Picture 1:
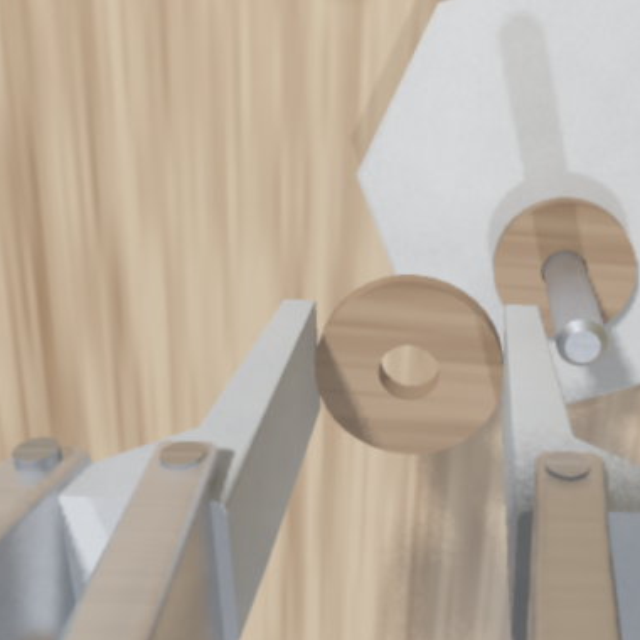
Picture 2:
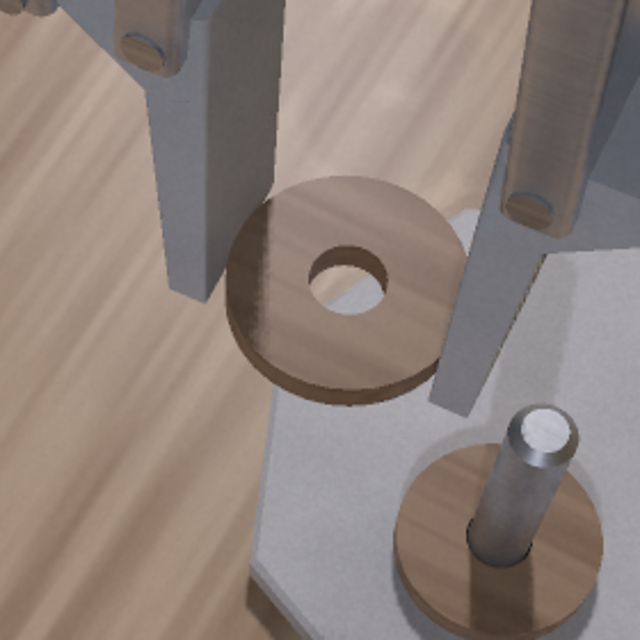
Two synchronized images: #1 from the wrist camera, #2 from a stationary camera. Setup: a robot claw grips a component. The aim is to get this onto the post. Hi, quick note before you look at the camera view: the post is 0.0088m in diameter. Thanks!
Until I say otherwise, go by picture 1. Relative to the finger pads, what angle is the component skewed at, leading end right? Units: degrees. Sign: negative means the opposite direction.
0.0
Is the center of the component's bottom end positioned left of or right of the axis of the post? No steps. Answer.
Left
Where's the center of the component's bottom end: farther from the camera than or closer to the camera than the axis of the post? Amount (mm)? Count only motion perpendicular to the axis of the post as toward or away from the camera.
Closer, 3 mm
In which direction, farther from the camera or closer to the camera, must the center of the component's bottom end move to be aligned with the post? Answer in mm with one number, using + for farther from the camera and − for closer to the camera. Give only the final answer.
3
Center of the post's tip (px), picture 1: [582, 346]
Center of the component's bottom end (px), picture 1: [411, 359]
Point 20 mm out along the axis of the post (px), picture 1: [597, 406]
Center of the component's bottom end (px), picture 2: [345, 299]
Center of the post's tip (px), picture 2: [545, 430]
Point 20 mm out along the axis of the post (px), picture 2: [578, 353]
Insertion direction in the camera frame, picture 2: [0.02, 0.38, 0.93]
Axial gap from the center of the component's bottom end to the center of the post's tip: 8 mm
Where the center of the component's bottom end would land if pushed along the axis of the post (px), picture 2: [340, 333]
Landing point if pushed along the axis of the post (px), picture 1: [414, 336]
